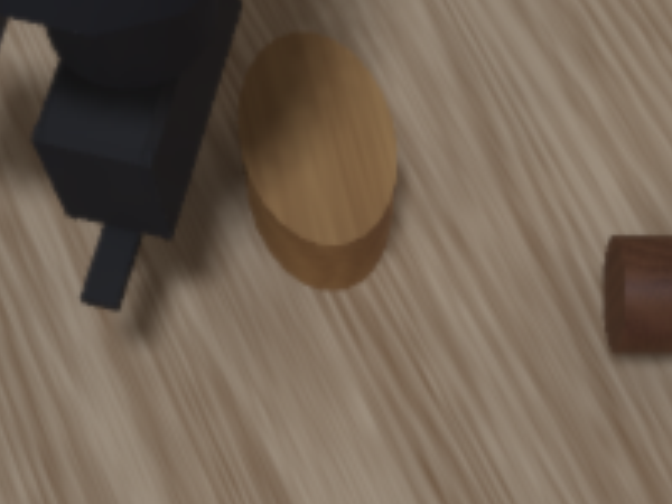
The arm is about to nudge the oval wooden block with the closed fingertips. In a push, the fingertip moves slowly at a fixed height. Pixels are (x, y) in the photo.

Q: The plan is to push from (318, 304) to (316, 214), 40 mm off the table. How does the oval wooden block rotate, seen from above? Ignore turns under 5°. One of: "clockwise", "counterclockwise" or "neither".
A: neither
